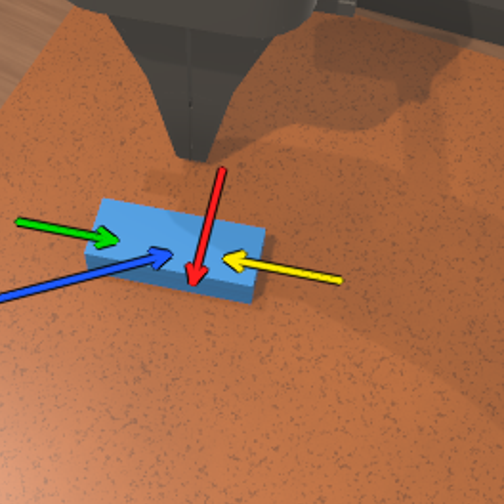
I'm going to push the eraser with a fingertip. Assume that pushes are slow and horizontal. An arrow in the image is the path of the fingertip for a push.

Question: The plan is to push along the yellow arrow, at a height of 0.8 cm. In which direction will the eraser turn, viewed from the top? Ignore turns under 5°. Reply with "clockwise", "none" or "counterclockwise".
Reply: none
